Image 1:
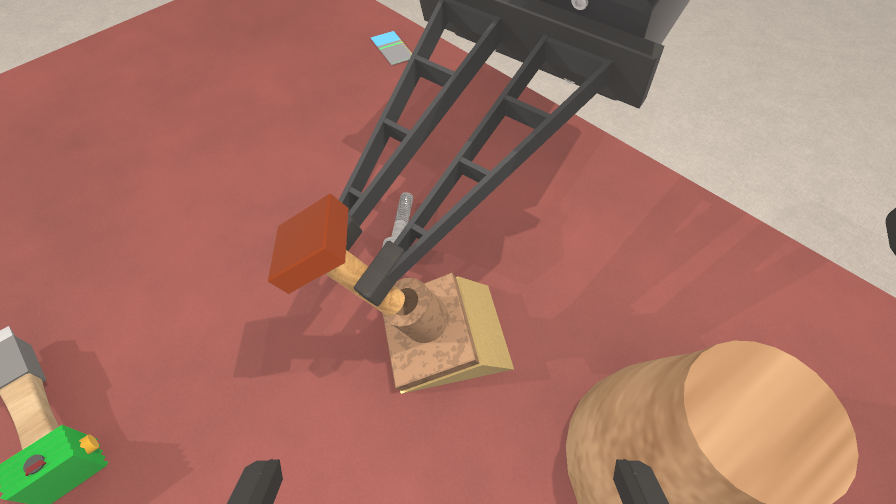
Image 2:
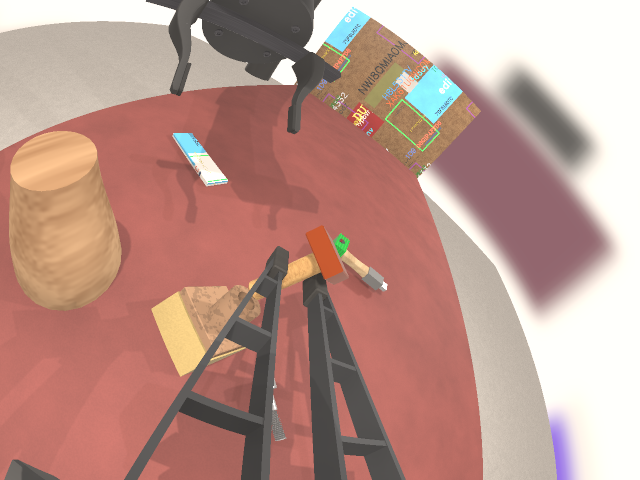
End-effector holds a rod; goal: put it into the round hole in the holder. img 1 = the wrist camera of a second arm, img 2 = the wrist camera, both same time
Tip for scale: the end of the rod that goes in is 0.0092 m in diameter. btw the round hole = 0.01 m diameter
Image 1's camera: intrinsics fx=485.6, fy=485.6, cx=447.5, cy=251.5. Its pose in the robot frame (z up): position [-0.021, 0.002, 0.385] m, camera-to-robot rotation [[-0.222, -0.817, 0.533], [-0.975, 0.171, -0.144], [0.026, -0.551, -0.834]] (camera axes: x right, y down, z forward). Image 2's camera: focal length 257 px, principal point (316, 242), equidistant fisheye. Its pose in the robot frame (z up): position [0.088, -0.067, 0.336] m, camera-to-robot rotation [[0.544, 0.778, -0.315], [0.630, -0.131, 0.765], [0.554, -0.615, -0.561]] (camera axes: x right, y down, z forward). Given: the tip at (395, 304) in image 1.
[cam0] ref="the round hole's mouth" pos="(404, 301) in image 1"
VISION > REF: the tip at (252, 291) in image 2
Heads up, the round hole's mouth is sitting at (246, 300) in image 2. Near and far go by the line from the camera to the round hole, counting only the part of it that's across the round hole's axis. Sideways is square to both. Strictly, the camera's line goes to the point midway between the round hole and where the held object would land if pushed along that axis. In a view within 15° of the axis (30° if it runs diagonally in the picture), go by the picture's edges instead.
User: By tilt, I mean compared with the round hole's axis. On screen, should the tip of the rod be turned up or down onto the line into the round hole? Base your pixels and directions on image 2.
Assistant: down

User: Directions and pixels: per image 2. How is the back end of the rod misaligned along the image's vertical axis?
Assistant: Tilted down

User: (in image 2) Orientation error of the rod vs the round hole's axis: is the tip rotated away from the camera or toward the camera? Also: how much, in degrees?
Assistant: 7 degrees toward

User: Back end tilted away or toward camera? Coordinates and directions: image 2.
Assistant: away

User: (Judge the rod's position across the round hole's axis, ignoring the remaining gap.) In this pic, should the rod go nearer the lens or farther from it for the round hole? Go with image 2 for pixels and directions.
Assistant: Nearer

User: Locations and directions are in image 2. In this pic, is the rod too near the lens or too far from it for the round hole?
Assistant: Too far
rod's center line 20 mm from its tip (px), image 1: (354, 275)
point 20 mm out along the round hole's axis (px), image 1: (376, 277)
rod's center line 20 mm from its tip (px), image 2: (290, 274)
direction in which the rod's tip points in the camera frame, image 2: [-0.90, 0.42, 0.10]
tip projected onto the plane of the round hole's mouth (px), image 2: (246, 296)
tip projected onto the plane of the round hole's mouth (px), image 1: (401, 309)
